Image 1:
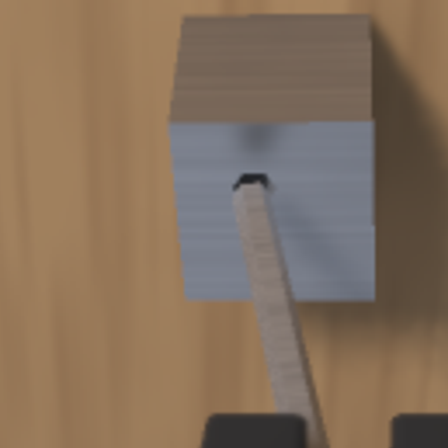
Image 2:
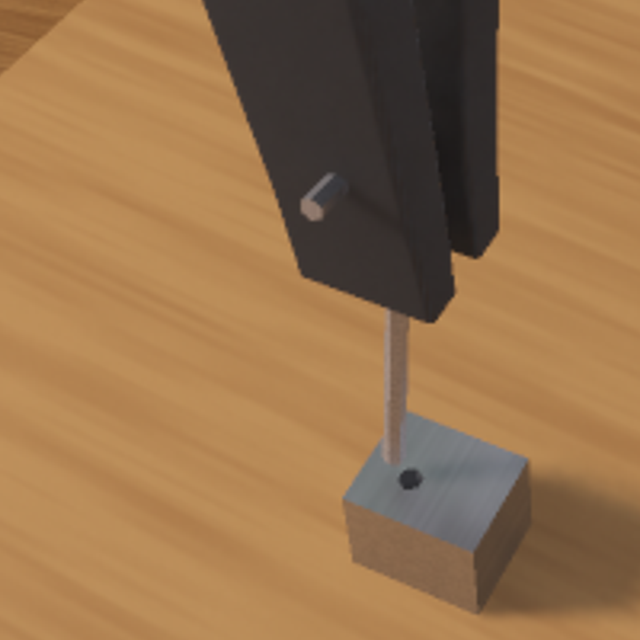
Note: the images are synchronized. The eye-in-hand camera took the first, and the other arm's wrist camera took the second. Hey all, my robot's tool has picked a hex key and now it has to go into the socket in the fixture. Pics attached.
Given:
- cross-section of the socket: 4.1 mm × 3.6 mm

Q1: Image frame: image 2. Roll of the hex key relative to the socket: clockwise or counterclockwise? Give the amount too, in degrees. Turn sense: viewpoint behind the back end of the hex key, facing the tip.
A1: 1° clockwise

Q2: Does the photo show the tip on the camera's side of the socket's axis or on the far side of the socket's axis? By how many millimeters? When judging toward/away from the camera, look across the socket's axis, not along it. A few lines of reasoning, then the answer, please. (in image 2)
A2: Image 2: tip at (394, 458), socket at (410, 479)
Image 1: tip at (250, 194), socket at (254, 188)
Let g be the gap along the axis, d the offset away from image 2's camera, and s the offset to the right in image 2
s ≈ -2.1 mm
In image 2 it looks 3.4 mm out along the axis: 0.57 g + 0.82 d = 3.4
In image 1 it looks 0.6 mm out along the axis: 0.64 g - 0.5 d + 0.58 s = 0.6
Solving: g = 3.9 mm, d = 1.4 mm
Final answer: 1.4 mm to the far side

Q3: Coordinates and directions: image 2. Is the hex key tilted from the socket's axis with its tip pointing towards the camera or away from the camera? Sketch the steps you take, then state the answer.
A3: Tip at (394, 458)
20 mm back along its center line: (396, 361)
If it were straight, that would be at (383, 377)
The difference has a component of 15.5 px away from the camera
At about 5.47 px/mm, that's 15.5 / 5.47 = 2.8 mm
Its back end leans asin(2.8 / 20) = 8° that way, so its tip points towards the camera
Final answer: towards

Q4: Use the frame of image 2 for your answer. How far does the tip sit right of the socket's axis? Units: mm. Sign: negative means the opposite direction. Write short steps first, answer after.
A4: Tip at (394, 458), socket at (410, 479)
Gap along the axis ≈ 3.9 mm
Pushed straight in, it lands at (396, 473)
Its miss has a component of 13.6 px left
Scale that way ≈ 6.59 px/mm
Offset = 13.6 / 6.59 = 2.1 mm
Final answer: -2.1
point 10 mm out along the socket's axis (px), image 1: (250, 259)
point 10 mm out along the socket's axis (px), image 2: (405, 440)
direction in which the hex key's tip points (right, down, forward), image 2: [-0.05, 0.80, 0.59]
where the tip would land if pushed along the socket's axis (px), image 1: (252, 167)

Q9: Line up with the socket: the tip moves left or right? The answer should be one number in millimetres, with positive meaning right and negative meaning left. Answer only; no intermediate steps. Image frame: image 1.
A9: +0.3
